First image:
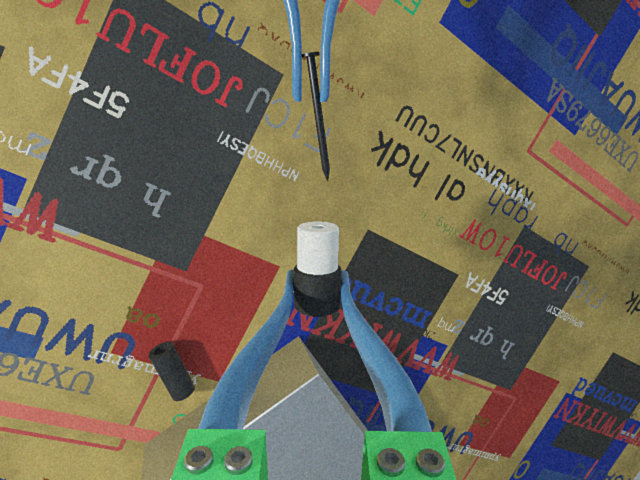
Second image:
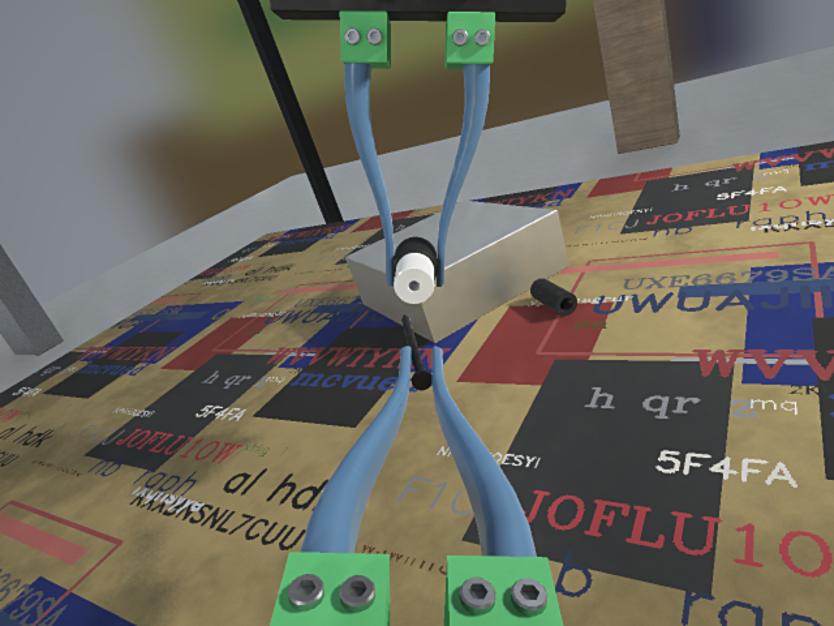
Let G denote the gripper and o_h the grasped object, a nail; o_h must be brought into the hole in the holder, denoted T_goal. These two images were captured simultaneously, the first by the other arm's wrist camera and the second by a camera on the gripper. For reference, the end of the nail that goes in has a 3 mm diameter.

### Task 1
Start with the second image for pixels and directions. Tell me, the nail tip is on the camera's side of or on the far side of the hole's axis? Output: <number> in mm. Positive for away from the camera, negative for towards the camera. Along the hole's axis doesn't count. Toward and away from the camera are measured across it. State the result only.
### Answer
+4
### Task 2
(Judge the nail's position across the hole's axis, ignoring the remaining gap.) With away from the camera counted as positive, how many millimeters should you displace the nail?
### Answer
-4 mm
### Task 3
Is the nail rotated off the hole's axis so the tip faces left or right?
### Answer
left
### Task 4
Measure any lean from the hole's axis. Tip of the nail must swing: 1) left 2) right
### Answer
2
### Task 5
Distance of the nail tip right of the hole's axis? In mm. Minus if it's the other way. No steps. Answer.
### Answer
-3
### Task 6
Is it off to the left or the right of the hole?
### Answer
left
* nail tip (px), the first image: [327, 181]
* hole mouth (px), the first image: [318, 226]
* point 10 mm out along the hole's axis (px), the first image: [318, 200]
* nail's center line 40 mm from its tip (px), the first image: [312, 68]
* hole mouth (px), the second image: [414, 286]
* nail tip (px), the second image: [404, 314]
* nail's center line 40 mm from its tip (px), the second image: [420, 372]
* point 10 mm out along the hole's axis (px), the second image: [413, 296]
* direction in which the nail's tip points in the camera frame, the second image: [-0.14, -0.44, 0.89]
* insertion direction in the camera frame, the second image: [0.02, -0.44, 0.90]
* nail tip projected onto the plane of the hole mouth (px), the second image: [405, 295]
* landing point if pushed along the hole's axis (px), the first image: [326, 224]
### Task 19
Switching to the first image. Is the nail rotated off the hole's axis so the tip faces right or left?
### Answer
right
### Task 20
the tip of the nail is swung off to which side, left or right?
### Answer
right
